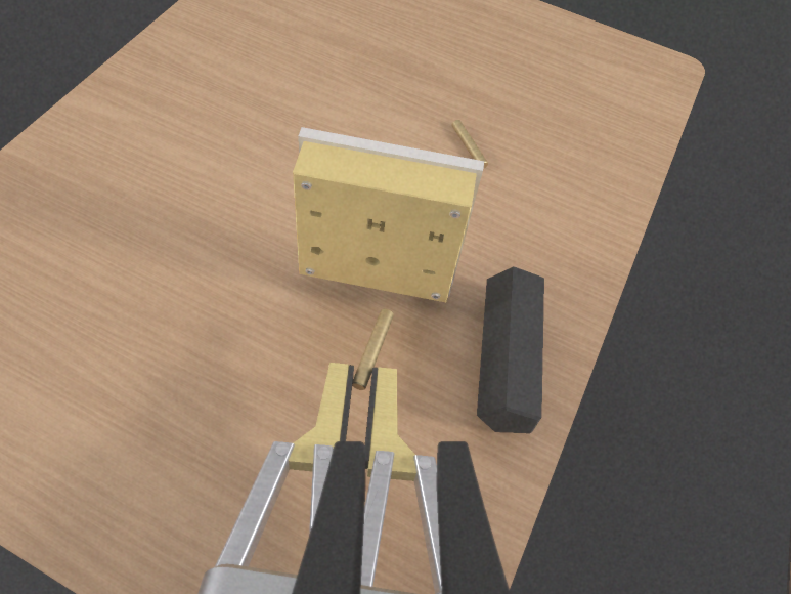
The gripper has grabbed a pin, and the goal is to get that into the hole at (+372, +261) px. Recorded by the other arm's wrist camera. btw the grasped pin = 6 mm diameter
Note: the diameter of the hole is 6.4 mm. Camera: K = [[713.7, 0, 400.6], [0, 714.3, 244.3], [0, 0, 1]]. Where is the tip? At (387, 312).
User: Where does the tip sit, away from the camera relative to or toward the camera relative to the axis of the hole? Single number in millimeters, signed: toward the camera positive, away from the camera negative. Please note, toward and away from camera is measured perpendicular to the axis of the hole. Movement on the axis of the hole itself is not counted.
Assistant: -0.9
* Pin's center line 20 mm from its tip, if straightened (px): (378, 354)
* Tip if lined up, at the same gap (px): (361, 305)
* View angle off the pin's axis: 60.8°
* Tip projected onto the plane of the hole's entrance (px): (397, 268)
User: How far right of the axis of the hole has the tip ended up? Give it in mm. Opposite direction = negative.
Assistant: +11.1
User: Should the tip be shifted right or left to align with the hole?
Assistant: Left
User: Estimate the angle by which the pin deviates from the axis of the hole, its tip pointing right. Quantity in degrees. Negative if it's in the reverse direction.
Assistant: +8.1
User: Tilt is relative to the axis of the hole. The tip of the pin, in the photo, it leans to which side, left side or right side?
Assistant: right
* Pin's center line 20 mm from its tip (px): (371, 352)
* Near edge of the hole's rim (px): (373, 257)
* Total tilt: 8.1°
